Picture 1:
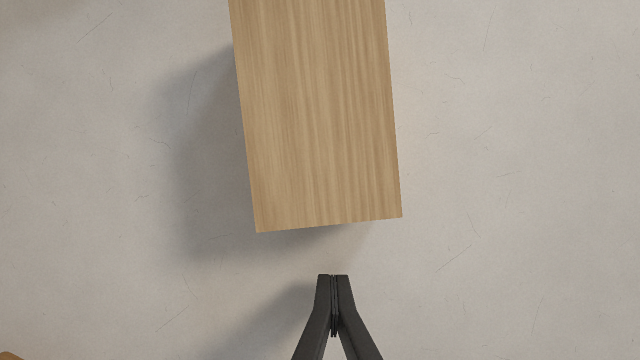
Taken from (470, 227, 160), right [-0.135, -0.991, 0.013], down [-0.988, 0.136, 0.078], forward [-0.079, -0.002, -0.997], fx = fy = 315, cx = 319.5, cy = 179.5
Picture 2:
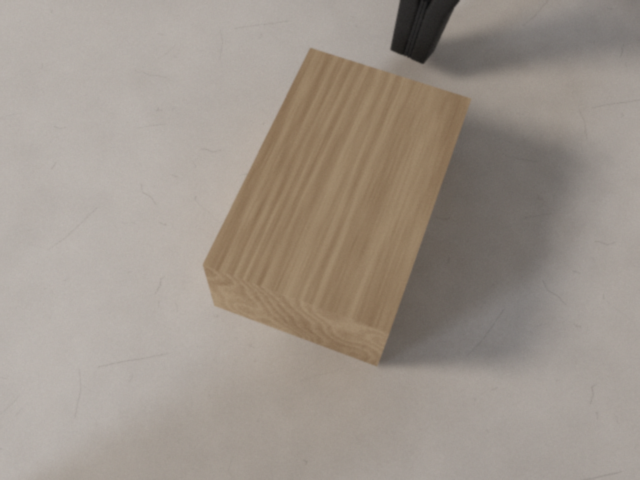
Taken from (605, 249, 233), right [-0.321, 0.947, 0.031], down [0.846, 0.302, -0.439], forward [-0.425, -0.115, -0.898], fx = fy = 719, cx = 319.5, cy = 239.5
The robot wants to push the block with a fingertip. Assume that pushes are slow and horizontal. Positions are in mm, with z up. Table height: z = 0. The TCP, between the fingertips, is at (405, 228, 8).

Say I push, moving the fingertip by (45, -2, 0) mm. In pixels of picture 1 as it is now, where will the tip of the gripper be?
(324, 196)

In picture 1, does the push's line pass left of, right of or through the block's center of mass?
Through it

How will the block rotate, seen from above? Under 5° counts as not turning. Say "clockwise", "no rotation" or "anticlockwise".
no rotation
